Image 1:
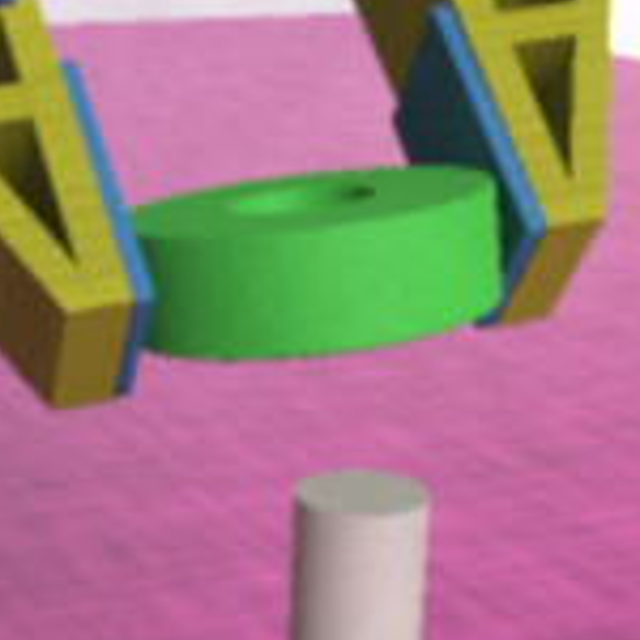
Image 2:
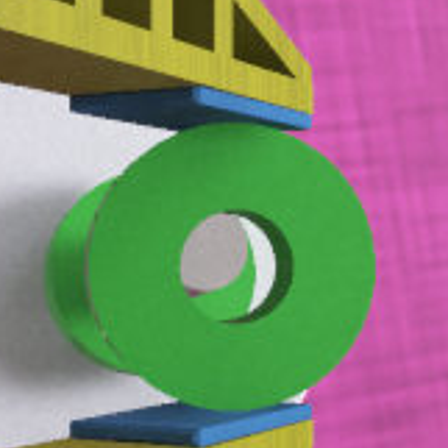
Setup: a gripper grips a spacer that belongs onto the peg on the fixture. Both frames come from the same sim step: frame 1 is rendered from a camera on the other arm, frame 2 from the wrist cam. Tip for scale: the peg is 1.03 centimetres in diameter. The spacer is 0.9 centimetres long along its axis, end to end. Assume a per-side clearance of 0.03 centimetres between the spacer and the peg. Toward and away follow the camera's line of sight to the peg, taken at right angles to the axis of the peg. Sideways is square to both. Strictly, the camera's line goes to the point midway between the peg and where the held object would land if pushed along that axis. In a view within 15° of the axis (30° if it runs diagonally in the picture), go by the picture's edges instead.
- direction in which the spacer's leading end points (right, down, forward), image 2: [-0.32, 0.00, 0.95]
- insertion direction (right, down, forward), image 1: [-0.01, 0.94, 0.35]
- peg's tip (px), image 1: (361, 492)
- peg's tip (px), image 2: (204, 245)
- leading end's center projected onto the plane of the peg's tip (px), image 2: (191, 280)
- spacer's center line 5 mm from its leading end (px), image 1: (305, 248)
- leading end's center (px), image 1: (312, 315)
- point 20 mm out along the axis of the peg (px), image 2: (254, 219)
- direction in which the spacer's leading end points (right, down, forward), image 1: [0.12, 0.95, 0.29]
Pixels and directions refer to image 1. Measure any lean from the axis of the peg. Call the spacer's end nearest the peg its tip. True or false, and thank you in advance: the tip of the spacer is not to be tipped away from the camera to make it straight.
False
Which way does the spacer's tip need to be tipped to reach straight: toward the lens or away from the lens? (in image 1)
Away from the lens, by 2.7°.
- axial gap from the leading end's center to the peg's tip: 13.7 mm
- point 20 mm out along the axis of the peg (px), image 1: (375, 233)
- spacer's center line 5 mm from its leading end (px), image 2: (231, 266)
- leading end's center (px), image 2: (222, 266)
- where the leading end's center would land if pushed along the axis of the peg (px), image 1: (304, 489)
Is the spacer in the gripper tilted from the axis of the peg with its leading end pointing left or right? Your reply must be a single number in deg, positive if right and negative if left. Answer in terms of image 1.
+8.1
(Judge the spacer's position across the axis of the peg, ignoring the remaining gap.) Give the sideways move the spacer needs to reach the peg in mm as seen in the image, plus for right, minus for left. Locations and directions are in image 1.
+4.3 mm
